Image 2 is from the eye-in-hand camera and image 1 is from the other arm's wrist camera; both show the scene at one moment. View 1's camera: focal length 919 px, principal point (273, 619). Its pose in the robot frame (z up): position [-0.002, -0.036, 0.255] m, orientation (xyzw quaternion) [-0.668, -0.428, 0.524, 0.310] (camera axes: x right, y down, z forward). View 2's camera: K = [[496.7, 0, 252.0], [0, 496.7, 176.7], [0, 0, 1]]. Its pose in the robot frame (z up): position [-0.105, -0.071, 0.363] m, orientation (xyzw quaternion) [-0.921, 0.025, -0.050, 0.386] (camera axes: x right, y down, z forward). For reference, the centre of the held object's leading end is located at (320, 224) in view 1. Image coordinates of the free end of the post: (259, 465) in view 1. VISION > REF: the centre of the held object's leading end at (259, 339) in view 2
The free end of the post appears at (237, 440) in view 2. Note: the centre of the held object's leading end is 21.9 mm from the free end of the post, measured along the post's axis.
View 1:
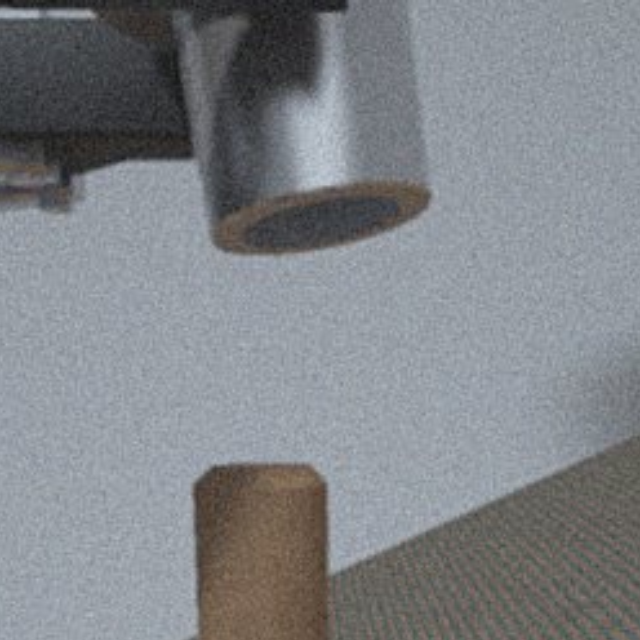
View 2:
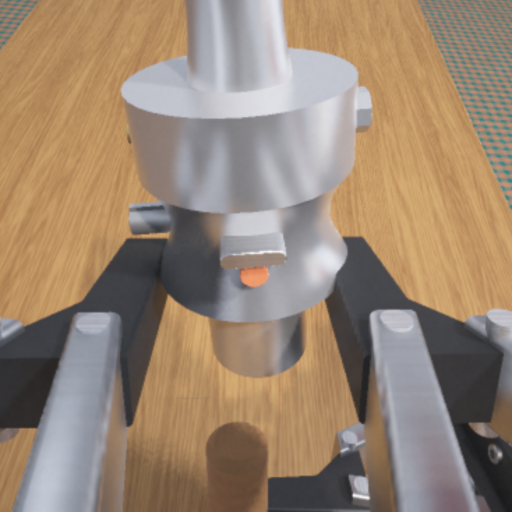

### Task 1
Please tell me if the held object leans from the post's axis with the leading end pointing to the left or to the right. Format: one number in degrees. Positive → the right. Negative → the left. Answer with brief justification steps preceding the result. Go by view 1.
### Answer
Leading end at (320, 224)
10 mm back along its center line: (303, 108)
If it were straight, that would be at (319, 104)
The difference has a component of 15.9 px to the left
At about 11.2 px/mm, that's 15.9 / 11.2 = 1.4 mm
Its tail end leans asin(1.4 / 10) = 8° that way, so its leading end points to the right
So: 8
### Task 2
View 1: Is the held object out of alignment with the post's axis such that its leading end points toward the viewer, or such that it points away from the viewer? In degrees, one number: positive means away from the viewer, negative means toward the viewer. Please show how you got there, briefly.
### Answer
If it were straight, the held object would be seen about 101° from end-on
It's seen about 104° from end-on
Its tail end leans 104 - 101 = 3° away from the viewer, so its leading end points toward the viewer
So: -3
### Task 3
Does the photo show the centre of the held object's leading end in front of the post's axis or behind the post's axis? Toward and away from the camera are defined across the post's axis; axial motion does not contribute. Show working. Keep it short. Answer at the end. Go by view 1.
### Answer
View 1: leading end at (320, 224), post at (259, 465)
View 2: leading end at (259, 339), post at (237, 440)
Let g be the gap along the axis, d the offset away from view 1's camera, and s the offset to the right in view 1
s ≈ 6.1 mm
In view 1 it looks 21.6 mm out along the axis: 1.0 g + 0.05 d = 21.6
In view 2 it looks 5.1 mm across the axis (right is positive): -1.0 d + 0.03 s = 5.1
Solving: g = 21.8 mm, d = -4.9 mm
So: in front
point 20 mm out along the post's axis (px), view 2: (236, 366)
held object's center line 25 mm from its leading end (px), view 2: (252, 245)
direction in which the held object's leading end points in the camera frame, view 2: [0.06, 0.88, 0.47]
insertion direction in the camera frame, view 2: [0.00, 0.94, 0.34]
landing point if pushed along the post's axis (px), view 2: (258, 418)
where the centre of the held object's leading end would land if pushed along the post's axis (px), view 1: (321, 467)
